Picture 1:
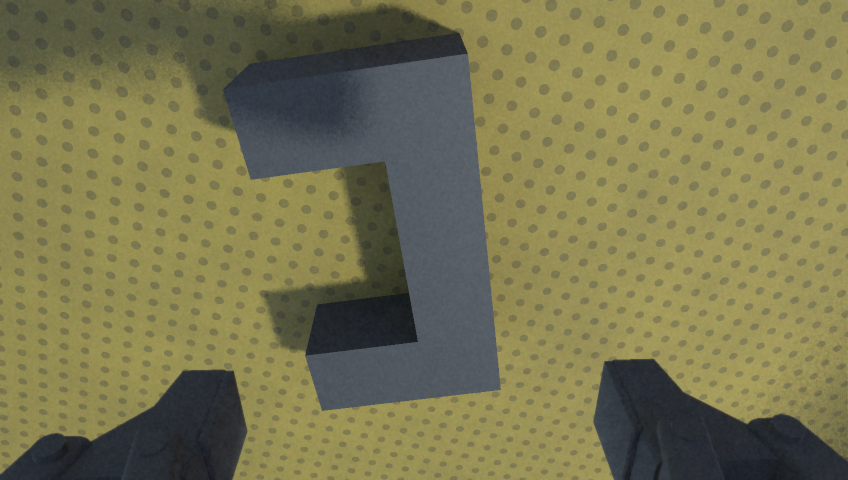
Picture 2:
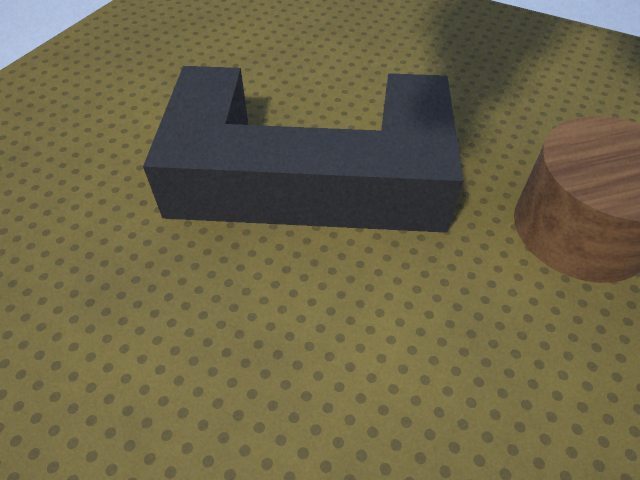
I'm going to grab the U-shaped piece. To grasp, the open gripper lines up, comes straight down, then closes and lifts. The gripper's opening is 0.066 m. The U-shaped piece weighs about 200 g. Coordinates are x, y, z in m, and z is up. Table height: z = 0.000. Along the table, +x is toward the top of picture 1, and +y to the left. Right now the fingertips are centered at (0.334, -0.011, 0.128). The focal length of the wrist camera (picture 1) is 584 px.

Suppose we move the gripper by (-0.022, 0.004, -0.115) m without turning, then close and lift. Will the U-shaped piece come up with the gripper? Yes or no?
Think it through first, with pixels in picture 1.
Open fingertips: (317, 220) and (493, 216)
Their height above the table: 0.014 m
Way in: clear.
The fingers overlap it by 0.020 m from their tips.
Width at the pads: 0.030 m
Once gripped, the pads press on it about 5° from head-on.
Weight: about 200 g
Center of mass: (403, 236), 0.015 m horizontally from the middle of where it's gripped
The pads can hold that.
Answer: Yes

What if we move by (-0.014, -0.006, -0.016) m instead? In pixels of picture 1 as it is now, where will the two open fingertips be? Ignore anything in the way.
(294, 395) and (593, 387)

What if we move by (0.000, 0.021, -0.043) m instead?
(200, 275) and (466, 269)
